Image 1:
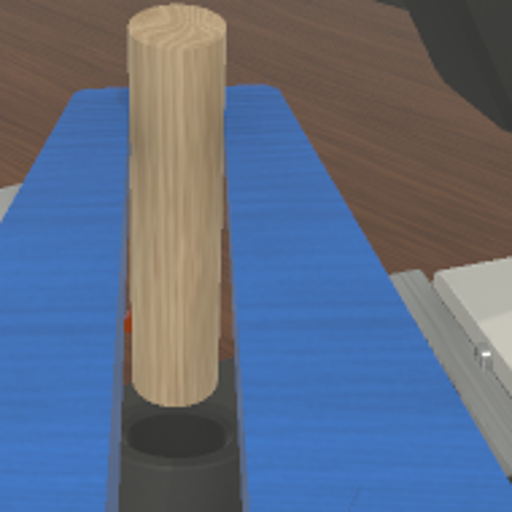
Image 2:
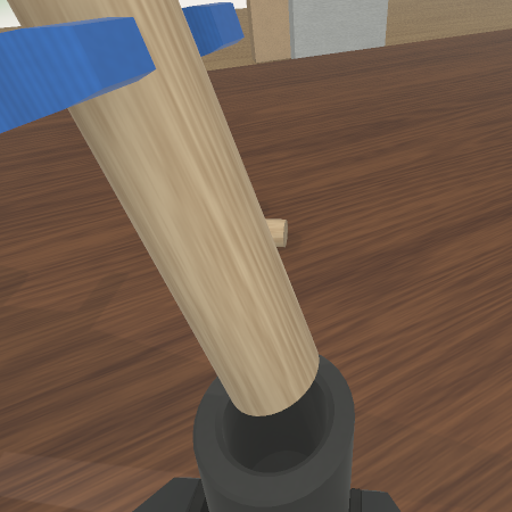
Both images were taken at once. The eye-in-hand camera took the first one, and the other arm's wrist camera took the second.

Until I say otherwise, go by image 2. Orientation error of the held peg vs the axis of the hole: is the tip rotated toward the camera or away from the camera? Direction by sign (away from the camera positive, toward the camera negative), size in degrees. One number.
-6

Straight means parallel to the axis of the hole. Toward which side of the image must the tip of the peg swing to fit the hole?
Left

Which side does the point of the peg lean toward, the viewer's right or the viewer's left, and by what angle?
The viewer's right, 15°

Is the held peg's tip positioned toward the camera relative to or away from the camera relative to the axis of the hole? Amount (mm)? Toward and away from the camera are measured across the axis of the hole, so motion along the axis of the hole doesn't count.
away, 0.2 mm
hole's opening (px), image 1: [176, 431]
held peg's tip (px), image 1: [175, 378]
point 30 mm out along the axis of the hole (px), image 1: [178, 214]
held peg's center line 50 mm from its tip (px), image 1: [177, 40]
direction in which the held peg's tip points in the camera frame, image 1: [-0.01, 0.86, 0.50]
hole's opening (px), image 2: [275, 410]
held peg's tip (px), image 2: [274, 370]
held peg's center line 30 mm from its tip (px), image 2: [169, 147]
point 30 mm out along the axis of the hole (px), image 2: [259, 216]
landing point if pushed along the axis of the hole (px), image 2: [277, 408]
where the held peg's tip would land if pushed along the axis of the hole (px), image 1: [174, 430]

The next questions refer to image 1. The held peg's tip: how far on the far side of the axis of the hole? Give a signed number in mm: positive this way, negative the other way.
0.1
